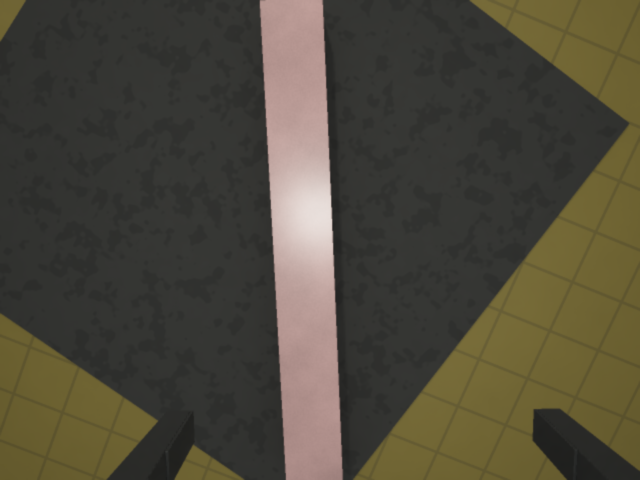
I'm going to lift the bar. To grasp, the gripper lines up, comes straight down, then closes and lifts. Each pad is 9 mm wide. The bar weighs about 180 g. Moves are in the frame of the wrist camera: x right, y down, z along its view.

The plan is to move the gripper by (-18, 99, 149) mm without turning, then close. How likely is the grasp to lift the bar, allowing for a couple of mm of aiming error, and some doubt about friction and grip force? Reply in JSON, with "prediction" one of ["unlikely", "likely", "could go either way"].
{"prediction": "could go either way"}
